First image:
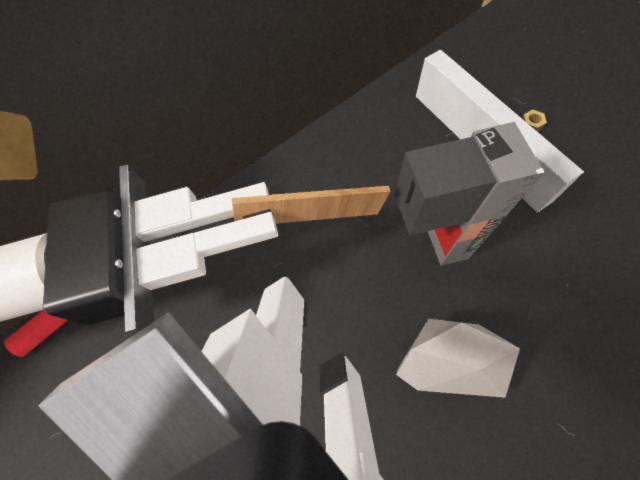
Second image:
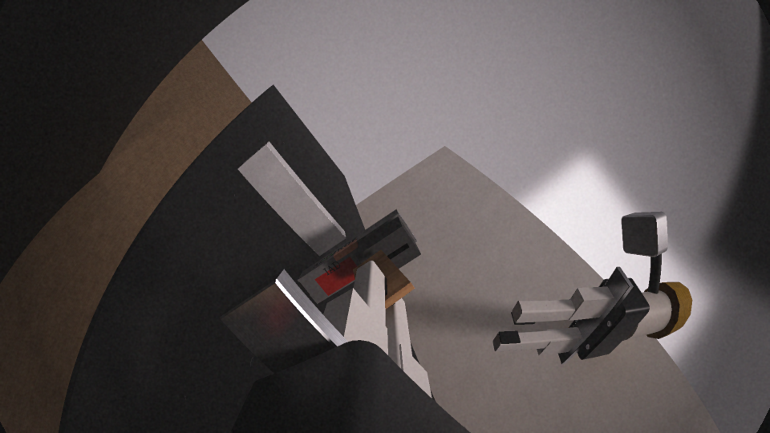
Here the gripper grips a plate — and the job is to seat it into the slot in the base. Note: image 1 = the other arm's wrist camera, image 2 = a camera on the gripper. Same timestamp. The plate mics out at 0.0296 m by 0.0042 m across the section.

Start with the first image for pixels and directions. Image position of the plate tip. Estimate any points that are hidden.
[383, 200]
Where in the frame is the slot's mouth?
[409, 195]
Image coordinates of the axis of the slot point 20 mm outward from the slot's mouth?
[377, 202]
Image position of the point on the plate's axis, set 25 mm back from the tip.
[347, 203]
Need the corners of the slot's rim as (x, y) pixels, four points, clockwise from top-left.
[412, 178], [415, 185], [407, 210], [404, 203]
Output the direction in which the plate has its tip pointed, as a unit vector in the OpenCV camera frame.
[0.98, -0.10, 0.18]
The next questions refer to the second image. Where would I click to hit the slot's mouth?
[394, 254]
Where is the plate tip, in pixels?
[368, 261]
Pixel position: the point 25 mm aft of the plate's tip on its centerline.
[371, 268]
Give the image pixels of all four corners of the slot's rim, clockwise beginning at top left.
[378, 261], [406, 242], [409, 247], [381, 265]
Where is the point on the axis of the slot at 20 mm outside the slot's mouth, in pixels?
[396, 262]
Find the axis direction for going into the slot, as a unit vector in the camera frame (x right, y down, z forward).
[-0.03, -0.21, 0.98]
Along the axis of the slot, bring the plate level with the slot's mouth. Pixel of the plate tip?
[368, 256]
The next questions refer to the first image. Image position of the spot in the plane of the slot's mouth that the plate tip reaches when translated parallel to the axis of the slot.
[399, 196]
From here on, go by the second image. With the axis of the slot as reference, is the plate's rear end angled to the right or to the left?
Right
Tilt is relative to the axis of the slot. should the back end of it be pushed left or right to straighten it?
left
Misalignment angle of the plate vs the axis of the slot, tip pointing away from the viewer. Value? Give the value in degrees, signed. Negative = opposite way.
8.5
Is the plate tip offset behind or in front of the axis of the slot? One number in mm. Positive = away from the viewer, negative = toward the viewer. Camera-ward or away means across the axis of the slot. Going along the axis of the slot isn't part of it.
0.4
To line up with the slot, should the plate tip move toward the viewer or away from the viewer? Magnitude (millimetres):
0.4 mm toward
